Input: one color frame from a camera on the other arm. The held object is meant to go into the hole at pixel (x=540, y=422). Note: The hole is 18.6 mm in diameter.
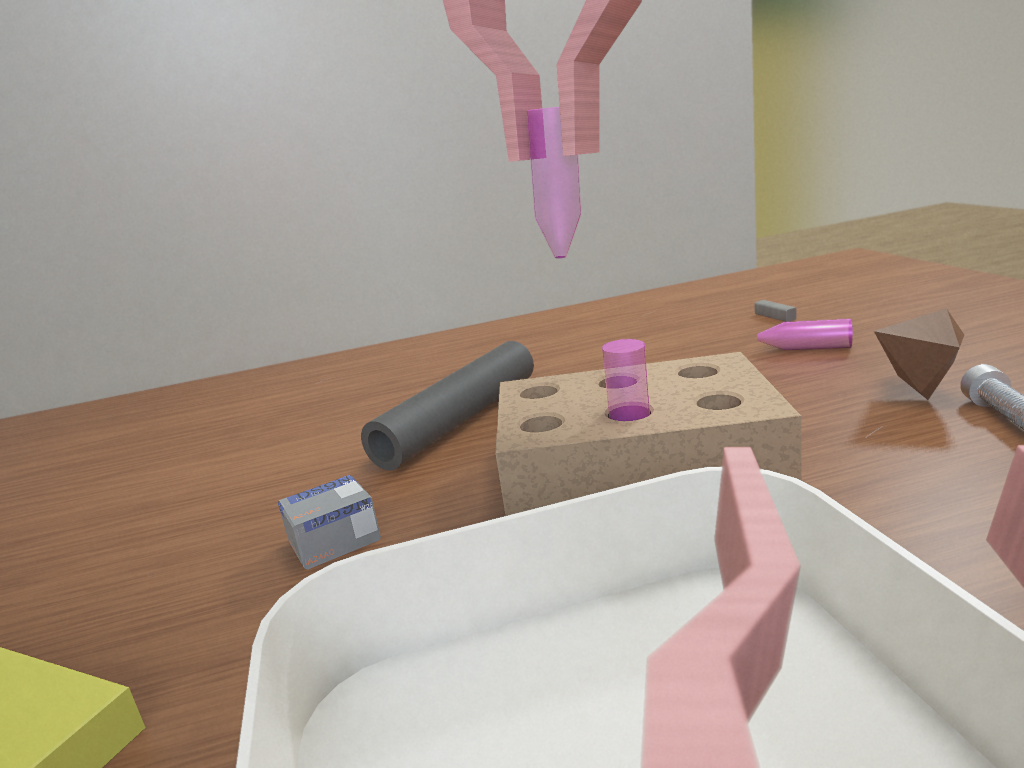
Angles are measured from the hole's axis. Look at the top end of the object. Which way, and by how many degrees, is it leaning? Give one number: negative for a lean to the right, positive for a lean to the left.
-2.9°
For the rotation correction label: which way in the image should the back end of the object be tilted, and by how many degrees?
Left, 2.9°
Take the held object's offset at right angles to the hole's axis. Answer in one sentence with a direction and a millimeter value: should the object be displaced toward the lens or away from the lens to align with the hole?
It should be displaced 10 mm away from the lens.
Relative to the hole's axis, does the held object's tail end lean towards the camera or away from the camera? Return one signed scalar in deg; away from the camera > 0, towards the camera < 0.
-1.4
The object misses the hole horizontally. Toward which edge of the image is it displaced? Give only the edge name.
right
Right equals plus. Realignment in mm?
-16 mm
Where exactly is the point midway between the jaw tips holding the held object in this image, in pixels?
[554, 157]
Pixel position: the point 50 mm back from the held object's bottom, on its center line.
[551, 120]
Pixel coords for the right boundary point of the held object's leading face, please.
[566, 256]
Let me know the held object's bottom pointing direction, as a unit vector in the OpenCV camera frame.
[0.09, 0.92, 0.37]
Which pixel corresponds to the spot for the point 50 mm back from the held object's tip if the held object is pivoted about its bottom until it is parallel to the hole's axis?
[544, 121]
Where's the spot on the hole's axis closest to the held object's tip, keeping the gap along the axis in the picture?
[518, 258]
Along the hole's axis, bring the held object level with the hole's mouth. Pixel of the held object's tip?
[579, 426]
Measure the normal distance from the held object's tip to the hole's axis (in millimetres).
19 mm
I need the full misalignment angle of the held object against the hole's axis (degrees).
3.2 deg
